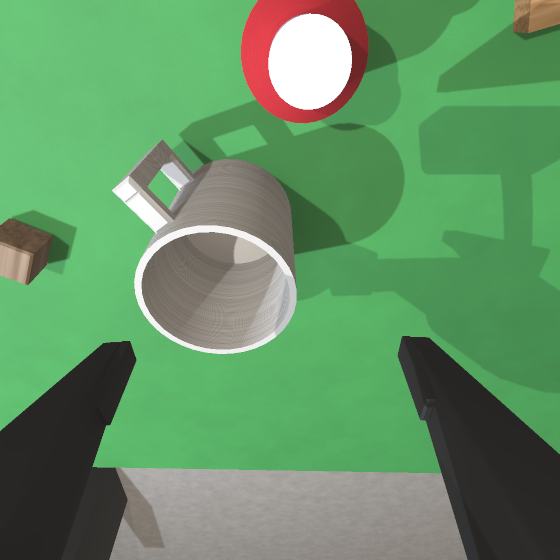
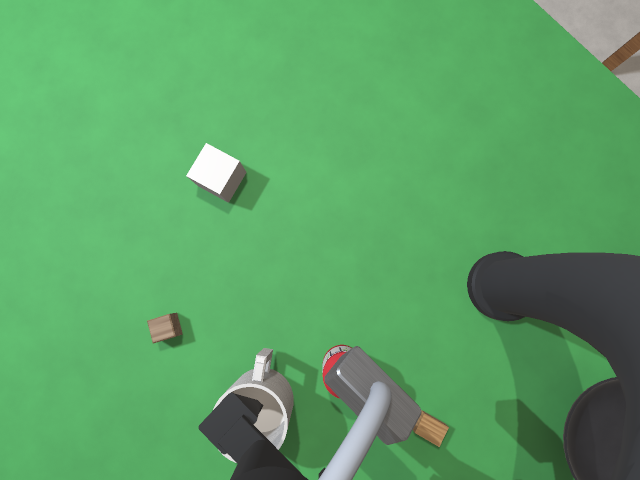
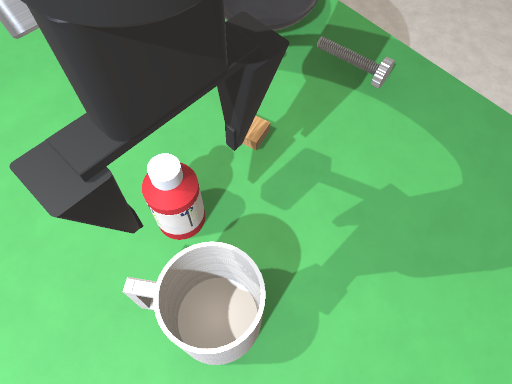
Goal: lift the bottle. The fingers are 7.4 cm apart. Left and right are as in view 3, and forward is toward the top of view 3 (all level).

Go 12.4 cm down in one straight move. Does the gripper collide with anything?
Yes
